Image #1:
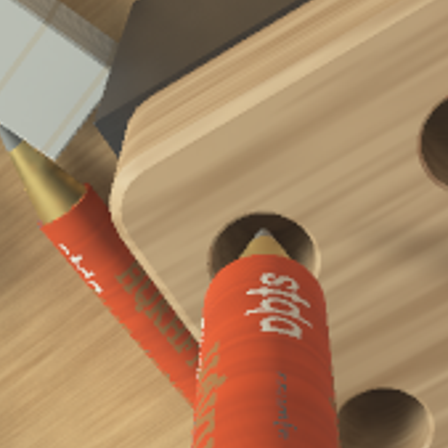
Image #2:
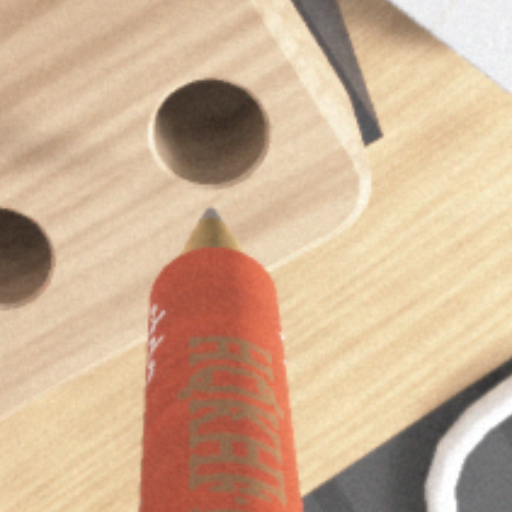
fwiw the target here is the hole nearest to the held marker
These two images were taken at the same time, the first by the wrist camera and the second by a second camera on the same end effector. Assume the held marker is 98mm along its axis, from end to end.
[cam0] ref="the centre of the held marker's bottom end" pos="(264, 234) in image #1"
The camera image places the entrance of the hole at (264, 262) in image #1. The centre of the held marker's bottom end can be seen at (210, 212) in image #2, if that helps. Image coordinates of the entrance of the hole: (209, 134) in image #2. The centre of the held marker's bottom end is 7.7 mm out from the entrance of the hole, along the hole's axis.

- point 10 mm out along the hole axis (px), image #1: (264, 293)
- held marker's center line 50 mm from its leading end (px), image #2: (217, 432)
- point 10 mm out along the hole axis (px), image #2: (210, 162)
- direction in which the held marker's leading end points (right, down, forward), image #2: [-0.01, -0.43, 0.90]
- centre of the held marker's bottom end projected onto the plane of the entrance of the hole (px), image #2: (210, 189)
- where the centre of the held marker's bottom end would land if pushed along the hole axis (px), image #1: (263, 211)
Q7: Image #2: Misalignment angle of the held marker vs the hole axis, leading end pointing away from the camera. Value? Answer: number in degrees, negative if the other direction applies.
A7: -2
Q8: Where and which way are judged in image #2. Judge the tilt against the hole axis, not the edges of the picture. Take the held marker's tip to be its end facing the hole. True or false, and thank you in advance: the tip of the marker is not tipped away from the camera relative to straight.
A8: True
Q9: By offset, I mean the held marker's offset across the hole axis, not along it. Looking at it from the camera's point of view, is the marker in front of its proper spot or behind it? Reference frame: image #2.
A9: behind
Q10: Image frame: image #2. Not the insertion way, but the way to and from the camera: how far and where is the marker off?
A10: 8.4 mm too far from the camera
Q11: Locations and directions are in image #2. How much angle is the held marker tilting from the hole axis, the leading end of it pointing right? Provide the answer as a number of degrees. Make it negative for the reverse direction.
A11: 0
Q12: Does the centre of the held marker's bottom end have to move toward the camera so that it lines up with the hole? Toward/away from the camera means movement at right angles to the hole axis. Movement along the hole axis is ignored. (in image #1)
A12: no
